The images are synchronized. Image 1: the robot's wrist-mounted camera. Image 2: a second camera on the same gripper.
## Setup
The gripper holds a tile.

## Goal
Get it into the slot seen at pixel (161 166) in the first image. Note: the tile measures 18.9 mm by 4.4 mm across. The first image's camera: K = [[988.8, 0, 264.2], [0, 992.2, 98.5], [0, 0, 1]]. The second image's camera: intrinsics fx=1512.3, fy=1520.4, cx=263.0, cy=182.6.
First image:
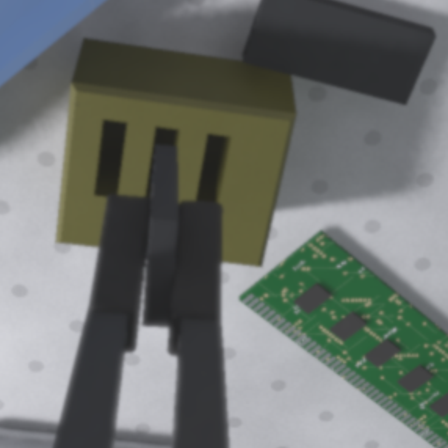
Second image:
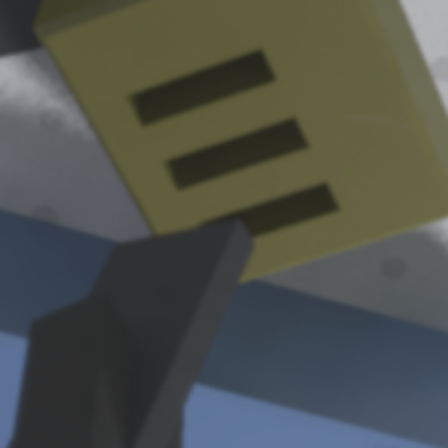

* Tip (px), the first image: [162, 190]
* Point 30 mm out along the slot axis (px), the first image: [153, 251]
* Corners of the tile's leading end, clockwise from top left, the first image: [155, 144], [177, 146], [169, 235], [148, 234]
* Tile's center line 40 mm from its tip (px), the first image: [160, 272]
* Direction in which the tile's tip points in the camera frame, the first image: [-0.09, -0.24, 0.97]
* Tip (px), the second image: [185, 242]
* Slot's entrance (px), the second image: [235, 154]
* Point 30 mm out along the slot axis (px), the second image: [219, 296]
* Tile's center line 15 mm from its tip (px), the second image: [144, 326]
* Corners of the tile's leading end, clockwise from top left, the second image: [116, 242], [240, 216], [256, 243], [133, 267]
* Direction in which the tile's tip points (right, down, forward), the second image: [0.29, -0.63, 0.72]
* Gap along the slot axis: 17.4 mm
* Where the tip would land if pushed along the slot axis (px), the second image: [196, 165]
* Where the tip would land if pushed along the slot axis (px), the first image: [166, 145]
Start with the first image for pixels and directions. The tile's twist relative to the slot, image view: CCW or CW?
CCW
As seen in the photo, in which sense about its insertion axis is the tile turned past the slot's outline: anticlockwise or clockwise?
anticlockwise
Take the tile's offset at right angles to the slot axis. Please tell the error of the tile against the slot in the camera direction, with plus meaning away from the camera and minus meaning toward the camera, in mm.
-5.6 mm
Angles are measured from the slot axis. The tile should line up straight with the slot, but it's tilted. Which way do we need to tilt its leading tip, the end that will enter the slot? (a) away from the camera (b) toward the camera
b
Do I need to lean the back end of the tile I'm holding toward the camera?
No.
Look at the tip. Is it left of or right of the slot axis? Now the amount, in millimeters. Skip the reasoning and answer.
Right, 0.7 mm
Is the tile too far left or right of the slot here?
right
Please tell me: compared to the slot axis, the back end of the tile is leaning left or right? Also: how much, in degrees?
Right, 1°
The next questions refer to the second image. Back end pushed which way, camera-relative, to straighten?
Toward the camera.
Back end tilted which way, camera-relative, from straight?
Away from the camera.
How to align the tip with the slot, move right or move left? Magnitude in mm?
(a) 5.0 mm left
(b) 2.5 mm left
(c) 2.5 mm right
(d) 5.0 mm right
d
